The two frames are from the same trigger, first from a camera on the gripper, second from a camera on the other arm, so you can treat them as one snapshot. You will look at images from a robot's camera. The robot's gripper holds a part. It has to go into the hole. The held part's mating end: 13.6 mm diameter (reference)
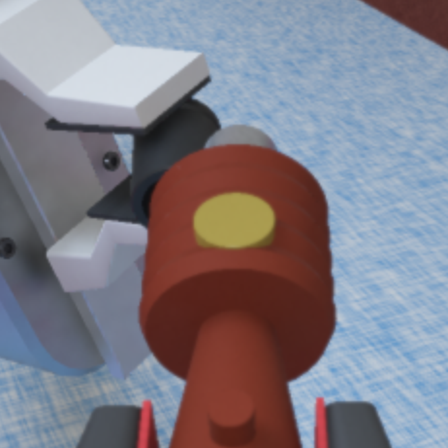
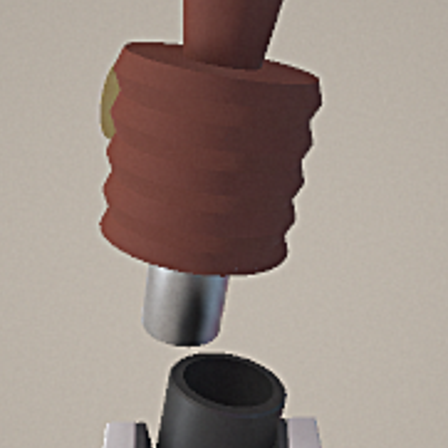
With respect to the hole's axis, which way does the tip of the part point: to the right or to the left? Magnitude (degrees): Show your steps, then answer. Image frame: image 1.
Tip at (240, 154)
50 mm back along its center line: (237, 365)
If it were straight, that would be at (259, 366)
The difference has a component of 22.0 px to the left
At about 6.79 px/mm, that's 22.0 / 6.79 = 3.2 mm
Its rear end leans asin(3.2 / 50) = 4° that way, so its tip points to the right
Answer: Right, 4°
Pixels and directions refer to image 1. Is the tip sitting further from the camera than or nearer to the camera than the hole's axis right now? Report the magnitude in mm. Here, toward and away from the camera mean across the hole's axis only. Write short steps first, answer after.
Image 1: tip at (240, 154), hole at (179, 205)
Image 2: tip at (180, 326), hole at (228, 381)
Let g be the gap along the axis, d the offset away from image 1's camera, and s the offset to the right in image 1
s ≈ 12.0 mm
In image 1 it looks -9.0 mm out along the axis: 0.65 g + 0.76 d - 0.04 s = -9.0
In image 2 it looks 7.2 mm out along the axis: 0.87 g - 0.06 d + 0.49 s = 7.2
Solving: g = 0.7 mm, d = -11.8 mm
Answer: Nearer, 11.8 mm
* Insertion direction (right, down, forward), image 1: [-0.08, -0.77, 0.64]
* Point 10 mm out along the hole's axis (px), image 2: (241, 323)
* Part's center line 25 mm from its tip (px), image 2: (202, 188)
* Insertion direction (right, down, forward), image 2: [-0.18, 0.90, 0.39]
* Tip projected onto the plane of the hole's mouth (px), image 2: (179, 329)
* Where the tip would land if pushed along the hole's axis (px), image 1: (240, 152)
